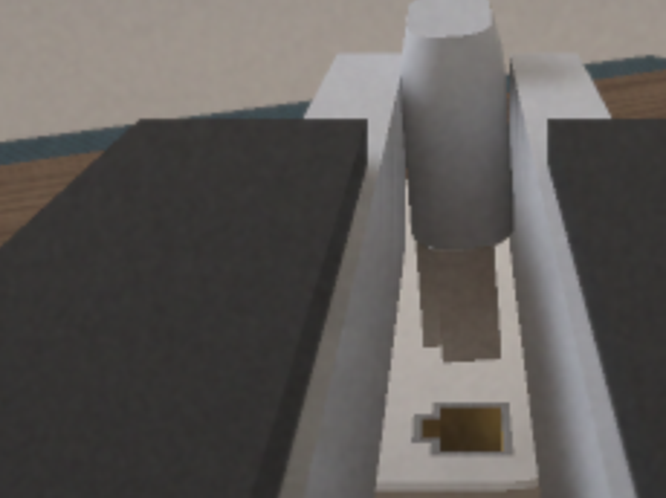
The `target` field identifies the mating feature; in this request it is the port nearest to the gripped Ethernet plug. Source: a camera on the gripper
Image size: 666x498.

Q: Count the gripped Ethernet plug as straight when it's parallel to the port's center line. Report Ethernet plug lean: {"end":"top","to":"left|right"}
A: {"end":"top","to":"left"}
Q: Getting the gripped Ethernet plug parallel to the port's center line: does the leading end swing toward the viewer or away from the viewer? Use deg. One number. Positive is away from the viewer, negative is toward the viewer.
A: -11.7
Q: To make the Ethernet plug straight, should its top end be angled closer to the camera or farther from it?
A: It should be angled farther from the camera.
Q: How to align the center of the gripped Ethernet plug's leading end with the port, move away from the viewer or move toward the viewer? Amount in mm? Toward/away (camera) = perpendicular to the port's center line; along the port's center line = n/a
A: 0.8 mm away
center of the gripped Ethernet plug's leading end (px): [471, 333]
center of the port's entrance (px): [471, 428]
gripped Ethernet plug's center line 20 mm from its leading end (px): [460, 173]
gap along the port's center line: 11.3 mm
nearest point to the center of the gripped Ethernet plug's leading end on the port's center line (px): [471, 331]
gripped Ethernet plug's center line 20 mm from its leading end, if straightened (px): [471, 160]
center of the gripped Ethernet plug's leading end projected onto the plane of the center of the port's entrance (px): [471, 431]
